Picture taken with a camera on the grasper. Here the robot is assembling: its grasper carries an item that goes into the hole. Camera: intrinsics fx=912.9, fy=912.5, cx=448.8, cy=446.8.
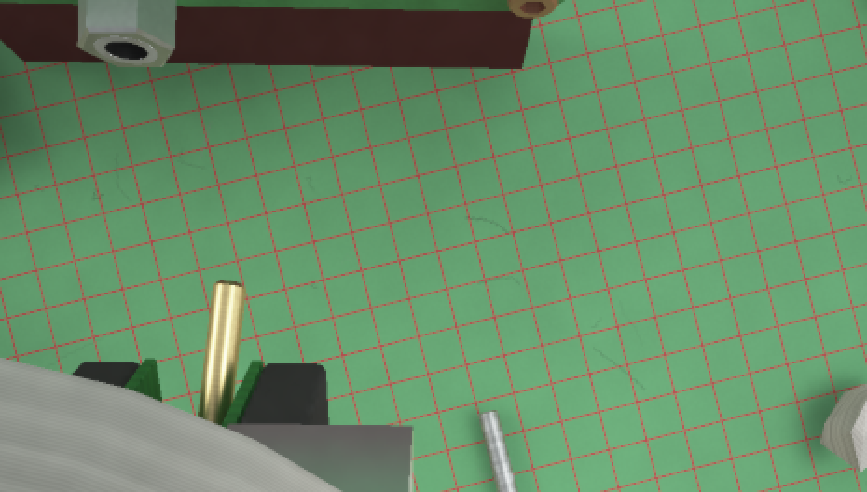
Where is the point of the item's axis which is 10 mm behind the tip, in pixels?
(220, 364)
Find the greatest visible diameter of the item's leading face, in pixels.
24
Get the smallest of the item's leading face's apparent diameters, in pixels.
4
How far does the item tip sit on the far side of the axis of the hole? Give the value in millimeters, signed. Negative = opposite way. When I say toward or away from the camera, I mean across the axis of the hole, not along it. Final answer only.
5
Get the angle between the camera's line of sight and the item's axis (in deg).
81
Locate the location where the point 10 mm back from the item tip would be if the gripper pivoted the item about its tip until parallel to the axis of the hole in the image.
(229, 364)
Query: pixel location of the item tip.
(230, 282)
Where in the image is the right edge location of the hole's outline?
(148, 53)
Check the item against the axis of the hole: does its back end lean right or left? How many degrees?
6° left
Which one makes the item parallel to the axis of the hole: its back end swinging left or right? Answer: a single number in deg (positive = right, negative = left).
6
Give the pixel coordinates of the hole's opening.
(126, 50)
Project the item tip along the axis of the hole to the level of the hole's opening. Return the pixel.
(232, 83)
